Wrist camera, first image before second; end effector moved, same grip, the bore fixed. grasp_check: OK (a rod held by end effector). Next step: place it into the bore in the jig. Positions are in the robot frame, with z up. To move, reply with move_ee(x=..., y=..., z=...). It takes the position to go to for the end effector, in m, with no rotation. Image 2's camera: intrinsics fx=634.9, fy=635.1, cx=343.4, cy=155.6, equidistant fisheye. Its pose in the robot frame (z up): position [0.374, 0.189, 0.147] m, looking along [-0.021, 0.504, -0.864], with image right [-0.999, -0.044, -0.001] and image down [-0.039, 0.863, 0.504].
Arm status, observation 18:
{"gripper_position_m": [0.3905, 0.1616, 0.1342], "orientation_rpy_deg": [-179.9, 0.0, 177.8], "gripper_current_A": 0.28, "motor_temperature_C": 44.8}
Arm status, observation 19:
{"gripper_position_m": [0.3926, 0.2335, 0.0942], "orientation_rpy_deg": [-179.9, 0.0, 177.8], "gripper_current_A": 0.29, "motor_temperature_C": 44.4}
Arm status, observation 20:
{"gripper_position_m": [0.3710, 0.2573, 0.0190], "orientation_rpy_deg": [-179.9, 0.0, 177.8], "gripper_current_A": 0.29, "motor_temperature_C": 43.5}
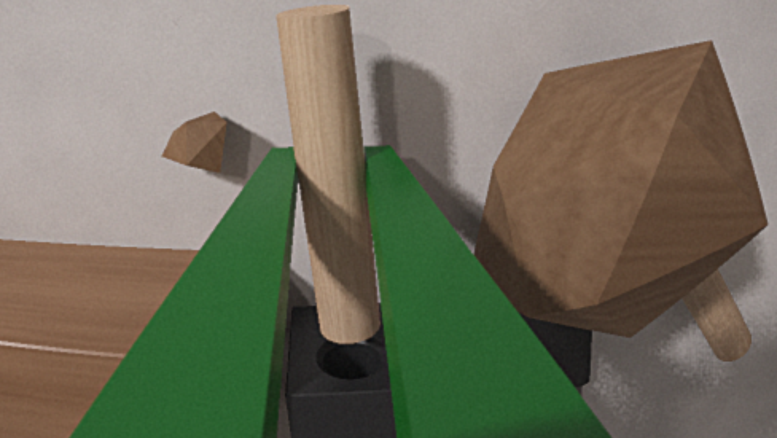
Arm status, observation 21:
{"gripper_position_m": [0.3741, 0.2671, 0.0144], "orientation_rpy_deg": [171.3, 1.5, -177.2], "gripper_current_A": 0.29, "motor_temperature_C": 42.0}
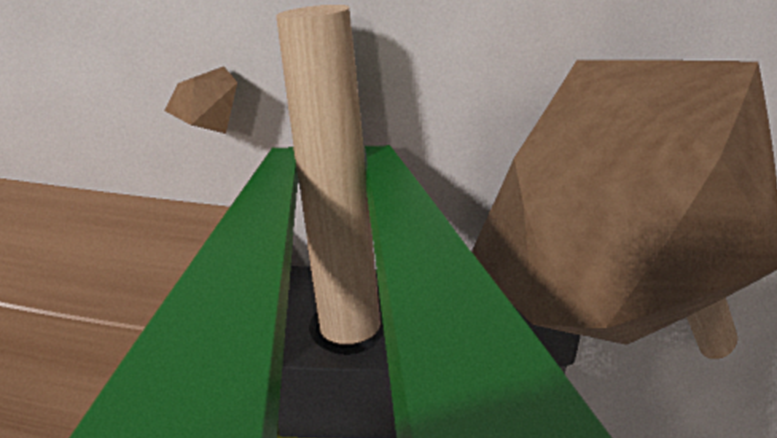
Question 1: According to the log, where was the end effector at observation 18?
[0.3905, 0.1616, 0.1342]
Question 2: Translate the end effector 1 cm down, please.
move_ee(x=0.3741, y=0.2671, z=0.0044)
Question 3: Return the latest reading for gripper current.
0.29 A
